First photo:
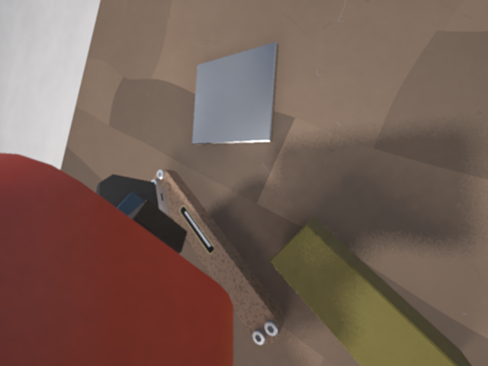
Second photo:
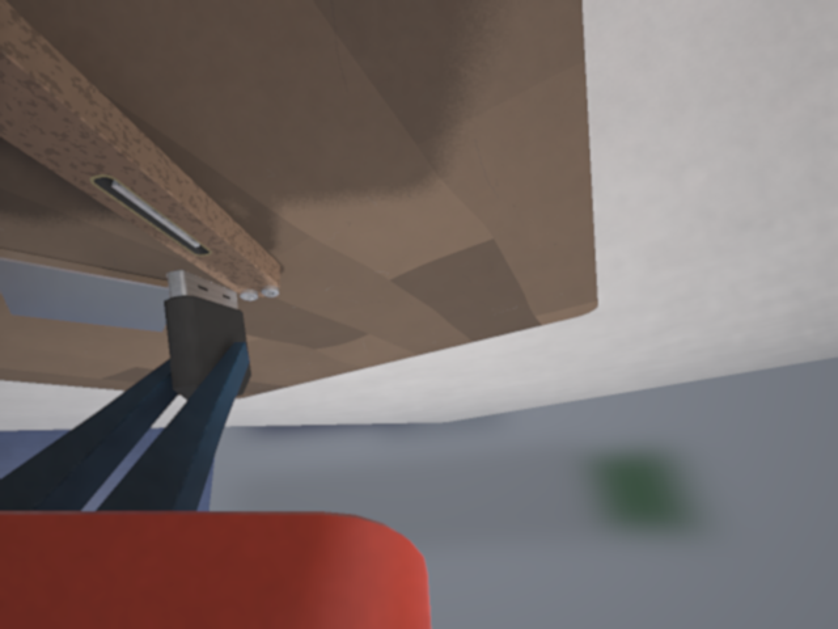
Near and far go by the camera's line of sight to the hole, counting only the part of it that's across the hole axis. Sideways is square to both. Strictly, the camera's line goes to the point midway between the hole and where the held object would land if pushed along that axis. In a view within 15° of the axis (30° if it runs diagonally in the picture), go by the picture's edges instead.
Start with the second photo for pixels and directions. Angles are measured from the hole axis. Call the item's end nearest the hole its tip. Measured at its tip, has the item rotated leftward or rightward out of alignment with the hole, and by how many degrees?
Leftward, 14°

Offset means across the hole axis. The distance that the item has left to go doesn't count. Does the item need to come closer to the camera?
Yes.

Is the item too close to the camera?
No.

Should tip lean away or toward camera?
away

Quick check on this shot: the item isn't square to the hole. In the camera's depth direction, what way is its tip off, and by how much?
Toward the camera, 10°

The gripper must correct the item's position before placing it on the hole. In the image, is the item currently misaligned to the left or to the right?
To the right

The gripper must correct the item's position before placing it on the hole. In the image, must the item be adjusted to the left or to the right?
To the left
